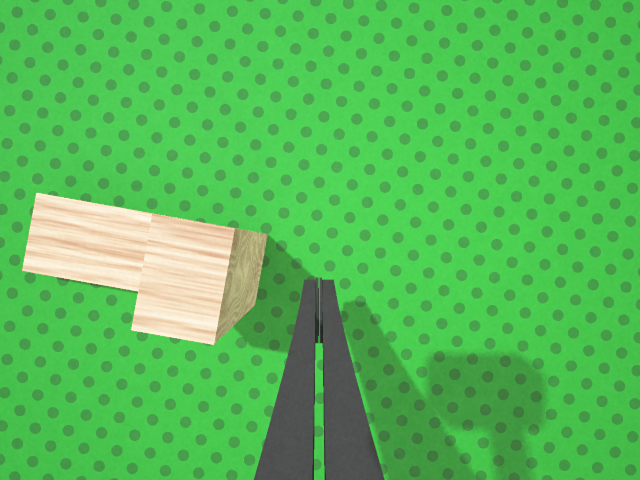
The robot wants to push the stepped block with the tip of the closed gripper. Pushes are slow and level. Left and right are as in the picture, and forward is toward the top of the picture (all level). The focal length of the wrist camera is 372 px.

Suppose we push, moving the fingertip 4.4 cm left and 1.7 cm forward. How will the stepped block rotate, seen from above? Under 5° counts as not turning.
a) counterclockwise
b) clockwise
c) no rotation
a

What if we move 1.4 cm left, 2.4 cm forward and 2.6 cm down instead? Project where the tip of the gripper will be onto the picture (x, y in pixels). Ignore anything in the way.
(287, 227)

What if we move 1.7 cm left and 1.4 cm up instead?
(267, 294)
